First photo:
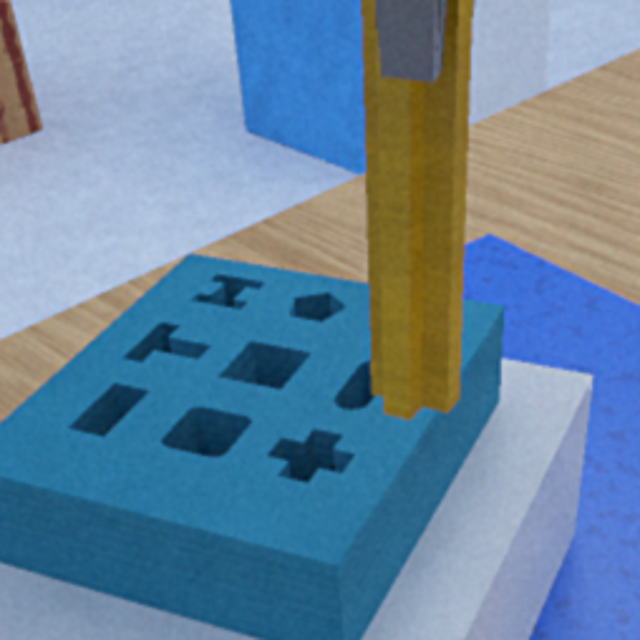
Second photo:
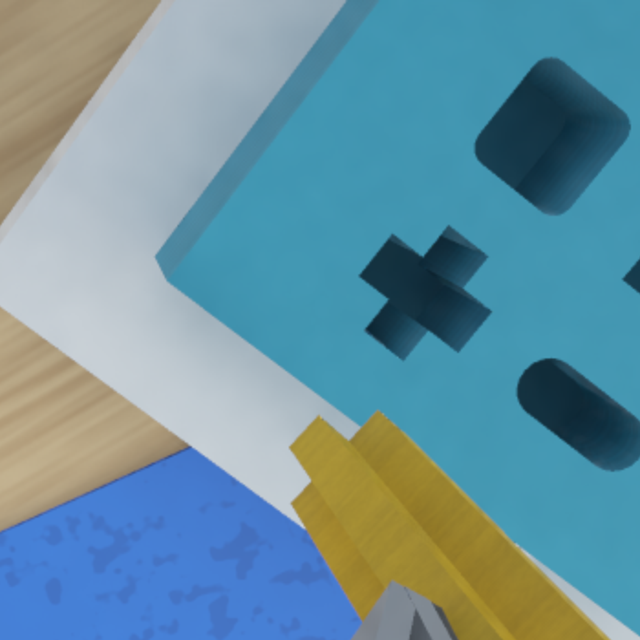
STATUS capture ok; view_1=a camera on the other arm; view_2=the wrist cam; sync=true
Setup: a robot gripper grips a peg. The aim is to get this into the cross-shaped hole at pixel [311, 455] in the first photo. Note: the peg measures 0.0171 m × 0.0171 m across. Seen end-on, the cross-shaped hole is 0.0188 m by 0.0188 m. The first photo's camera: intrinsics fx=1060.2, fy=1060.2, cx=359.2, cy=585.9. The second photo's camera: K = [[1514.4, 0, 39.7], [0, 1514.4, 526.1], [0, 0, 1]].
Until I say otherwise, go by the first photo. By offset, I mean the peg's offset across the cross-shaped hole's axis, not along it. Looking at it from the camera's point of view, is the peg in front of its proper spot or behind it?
front

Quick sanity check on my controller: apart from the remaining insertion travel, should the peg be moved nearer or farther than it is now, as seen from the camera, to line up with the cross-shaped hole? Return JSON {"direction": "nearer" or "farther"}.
{"direction": "farther"}

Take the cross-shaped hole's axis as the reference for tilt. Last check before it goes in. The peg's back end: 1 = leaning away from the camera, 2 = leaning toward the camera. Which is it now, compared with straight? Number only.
1

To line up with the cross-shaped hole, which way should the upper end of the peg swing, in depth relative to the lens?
Toward the lens

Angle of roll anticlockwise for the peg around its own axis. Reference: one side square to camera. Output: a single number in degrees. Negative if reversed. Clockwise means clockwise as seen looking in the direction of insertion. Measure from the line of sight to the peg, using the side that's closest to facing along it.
-25

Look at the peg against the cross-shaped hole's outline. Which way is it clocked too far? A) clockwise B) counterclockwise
A

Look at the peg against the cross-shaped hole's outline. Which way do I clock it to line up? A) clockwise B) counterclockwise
B
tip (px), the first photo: [415, 396]
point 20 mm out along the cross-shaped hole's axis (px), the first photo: [303, 379]
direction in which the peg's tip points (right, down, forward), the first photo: [0.03, 0.75, 0.66]
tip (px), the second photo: [349, 470]
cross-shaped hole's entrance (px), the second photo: [425, 293]
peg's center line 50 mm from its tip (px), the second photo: [454, 604]
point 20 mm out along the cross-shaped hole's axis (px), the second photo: [460, 315]
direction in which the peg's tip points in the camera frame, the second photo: [-0.03, -0.32, 0.95]
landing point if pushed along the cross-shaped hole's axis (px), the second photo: [324, 435]
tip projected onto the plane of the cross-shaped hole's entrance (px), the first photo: [416, 474]

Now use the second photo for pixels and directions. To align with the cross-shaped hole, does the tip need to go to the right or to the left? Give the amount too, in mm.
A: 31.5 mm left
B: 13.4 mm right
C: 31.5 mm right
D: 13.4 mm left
B

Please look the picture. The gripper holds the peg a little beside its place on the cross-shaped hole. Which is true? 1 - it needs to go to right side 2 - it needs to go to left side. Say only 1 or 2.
1

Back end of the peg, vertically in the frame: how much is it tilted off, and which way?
2°, down

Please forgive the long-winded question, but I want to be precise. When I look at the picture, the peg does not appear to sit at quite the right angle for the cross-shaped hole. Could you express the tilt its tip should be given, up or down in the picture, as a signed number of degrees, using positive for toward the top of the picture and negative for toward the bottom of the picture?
-2°
